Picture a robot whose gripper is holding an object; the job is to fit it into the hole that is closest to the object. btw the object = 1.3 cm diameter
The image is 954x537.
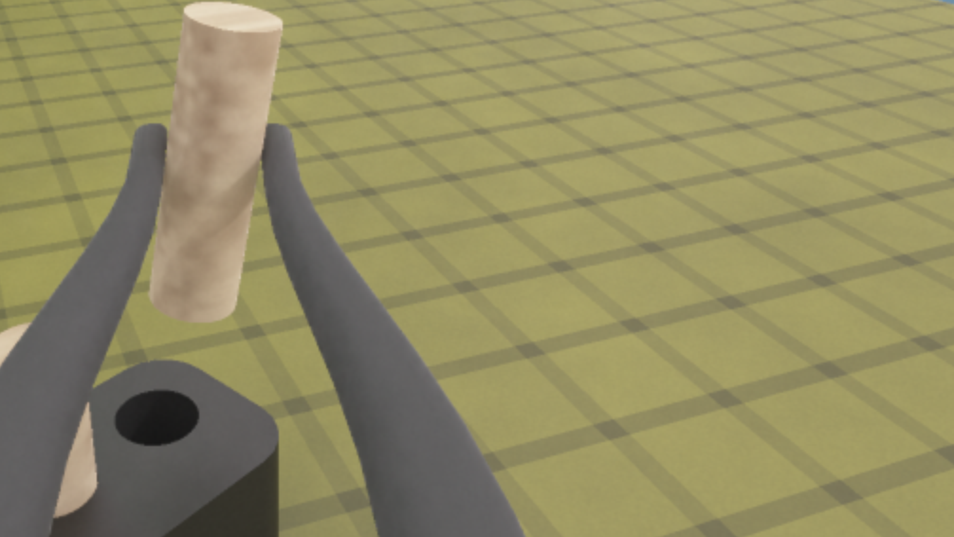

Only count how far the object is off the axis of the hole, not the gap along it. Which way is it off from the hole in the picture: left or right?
Right

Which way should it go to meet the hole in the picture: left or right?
Left

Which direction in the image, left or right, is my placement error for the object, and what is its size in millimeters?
Right, 6.5 mm

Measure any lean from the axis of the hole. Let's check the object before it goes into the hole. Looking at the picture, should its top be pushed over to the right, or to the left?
Left

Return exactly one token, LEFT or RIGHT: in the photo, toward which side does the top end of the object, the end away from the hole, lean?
RIGHT
